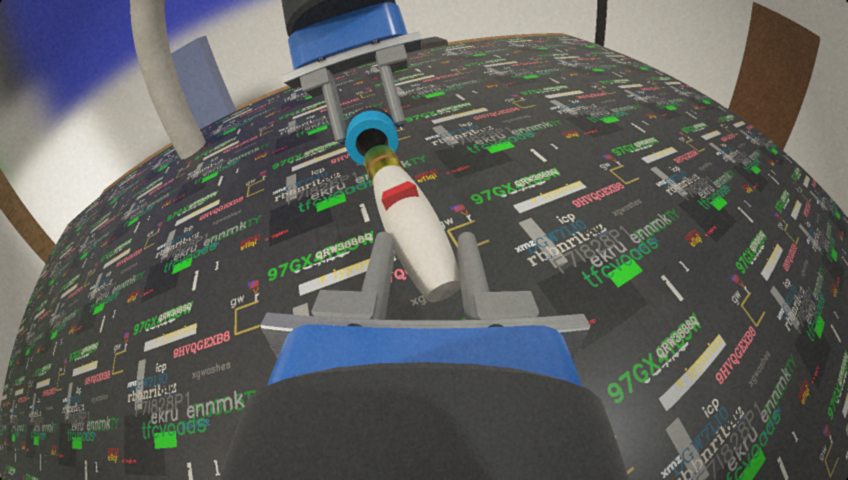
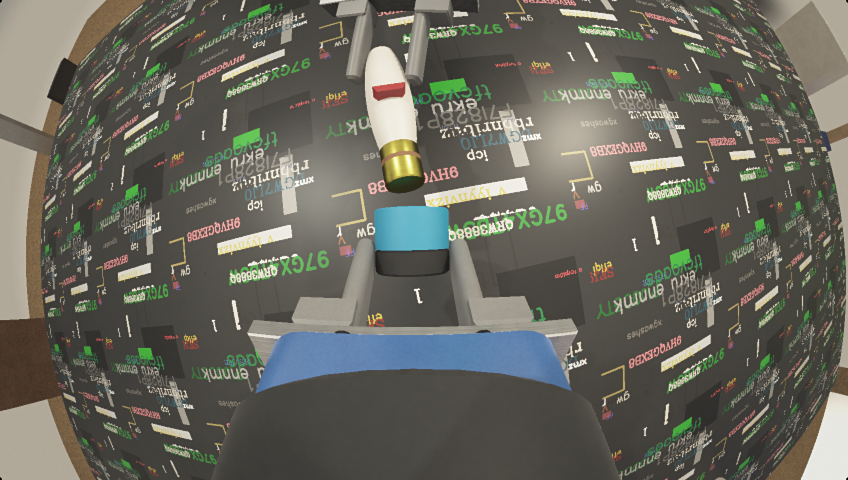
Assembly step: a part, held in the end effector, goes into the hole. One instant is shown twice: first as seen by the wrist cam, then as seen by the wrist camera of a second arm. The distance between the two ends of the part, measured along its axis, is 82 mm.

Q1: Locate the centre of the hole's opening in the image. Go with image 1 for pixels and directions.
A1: (371,143)
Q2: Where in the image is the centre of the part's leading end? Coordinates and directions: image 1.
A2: (379,158)
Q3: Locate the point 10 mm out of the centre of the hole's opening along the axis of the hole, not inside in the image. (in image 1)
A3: (372,150)
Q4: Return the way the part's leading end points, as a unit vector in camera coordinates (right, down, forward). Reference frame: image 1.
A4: [-0.38, -0.75, 0.54]
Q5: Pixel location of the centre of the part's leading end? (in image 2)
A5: (405,184)
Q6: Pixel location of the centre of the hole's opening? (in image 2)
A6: (411,209)
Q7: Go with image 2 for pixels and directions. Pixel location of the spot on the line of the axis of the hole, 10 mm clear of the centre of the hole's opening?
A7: (410,185)
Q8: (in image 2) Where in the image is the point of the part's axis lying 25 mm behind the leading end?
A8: (396,136)
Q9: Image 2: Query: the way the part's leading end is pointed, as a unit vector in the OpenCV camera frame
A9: [0.20, 0.95, -0.24]
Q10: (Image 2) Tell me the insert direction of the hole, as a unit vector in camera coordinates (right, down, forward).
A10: [0.02, 1.00, 0.01]
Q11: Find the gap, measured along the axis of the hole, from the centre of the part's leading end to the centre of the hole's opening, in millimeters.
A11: 10.9
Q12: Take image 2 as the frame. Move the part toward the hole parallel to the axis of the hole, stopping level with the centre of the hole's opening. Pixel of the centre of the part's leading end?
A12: (406,210)
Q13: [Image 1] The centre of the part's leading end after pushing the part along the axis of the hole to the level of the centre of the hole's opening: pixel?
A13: (378,149)
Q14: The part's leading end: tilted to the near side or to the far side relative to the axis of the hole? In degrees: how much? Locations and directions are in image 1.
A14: 13° to the near side
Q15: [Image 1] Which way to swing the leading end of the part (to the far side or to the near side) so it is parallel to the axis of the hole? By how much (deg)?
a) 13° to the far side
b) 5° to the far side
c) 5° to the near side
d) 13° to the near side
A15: a
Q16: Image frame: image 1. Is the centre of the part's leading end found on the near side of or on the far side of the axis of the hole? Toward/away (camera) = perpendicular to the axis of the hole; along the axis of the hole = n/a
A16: far side
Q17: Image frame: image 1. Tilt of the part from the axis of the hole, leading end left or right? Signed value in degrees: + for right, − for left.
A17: -12
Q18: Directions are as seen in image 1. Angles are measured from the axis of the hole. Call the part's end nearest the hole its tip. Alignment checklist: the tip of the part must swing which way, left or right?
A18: right
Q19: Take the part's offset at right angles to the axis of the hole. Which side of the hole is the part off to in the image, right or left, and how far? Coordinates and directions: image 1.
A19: Right, 3.1 mm
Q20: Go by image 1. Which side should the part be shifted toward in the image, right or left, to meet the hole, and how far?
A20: Left, 3.1 mm
